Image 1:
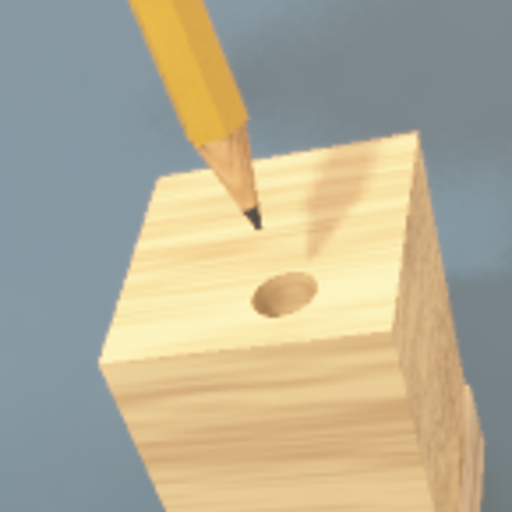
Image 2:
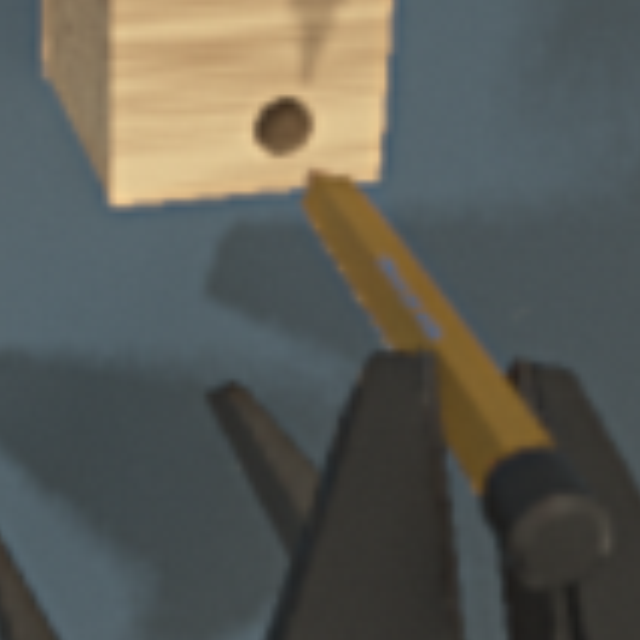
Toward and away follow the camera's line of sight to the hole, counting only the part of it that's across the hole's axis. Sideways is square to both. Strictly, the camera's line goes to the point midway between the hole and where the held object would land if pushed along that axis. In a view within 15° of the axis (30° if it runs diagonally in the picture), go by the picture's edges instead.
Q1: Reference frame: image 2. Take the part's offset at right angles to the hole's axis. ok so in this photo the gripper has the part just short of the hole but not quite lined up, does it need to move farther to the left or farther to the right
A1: farther to the right
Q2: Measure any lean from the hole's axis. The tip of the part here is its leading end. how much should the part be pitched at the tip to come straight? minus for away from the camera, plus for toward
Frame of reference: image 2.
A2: +12.5°
